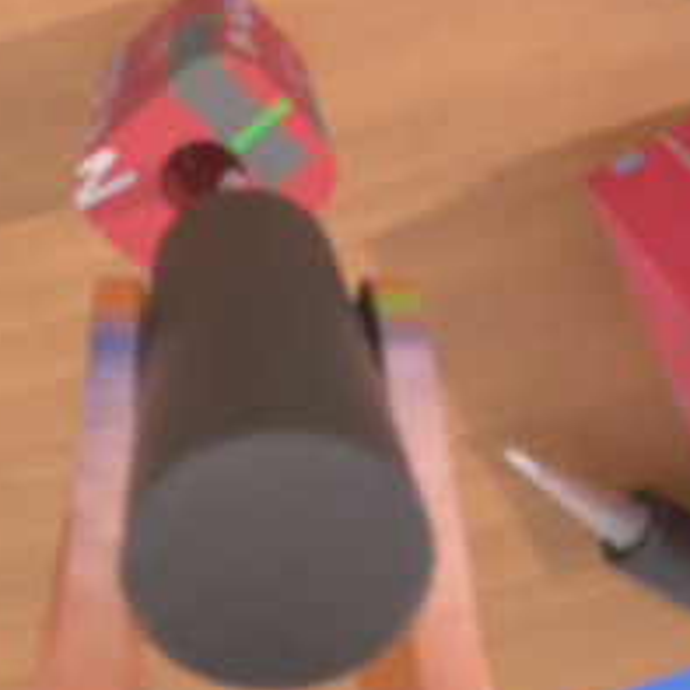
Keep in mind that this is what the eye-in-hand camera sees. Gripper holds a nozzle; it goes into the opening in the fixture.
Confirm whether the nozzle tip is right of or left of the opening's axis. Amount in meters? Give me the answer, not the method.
Right, 0.004 m

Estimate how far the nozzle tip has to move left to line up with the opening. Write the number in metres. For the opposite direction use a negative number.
0.004

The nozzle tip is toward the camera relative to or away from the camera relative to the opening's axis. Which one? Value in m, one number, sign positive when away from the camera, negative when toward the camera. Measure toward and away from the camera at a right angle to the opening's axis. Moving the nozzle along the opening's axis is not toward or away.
0.000

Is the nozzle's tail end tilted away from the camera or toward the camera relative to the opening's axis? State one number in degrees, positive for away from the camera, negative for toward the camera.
-7

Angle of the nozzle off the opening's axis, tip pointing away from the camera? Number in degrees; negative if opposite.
7

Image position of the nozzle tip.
(232, 177)

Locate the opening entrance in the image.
(202, 180)

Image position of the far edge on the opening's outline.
(205, 221)

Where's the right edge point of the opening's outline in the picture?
(246, 178)

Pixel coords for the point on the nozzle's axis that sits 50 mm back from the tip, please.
(251, 340)

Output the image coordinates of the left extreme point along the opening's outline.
(158, 183)

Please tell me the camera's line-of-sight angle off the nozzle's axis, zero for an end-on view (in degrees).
15°

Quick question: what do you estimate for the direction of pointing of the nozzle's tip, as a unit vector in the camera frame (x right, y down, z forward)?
[0.00, -0.23, 0.97]

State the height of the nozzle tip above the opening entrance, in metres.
0.000 m

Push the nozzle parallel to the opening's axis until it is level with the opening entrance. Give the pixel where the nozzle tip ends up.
(232, 177)

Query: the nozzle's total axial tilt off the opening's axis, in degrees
7°
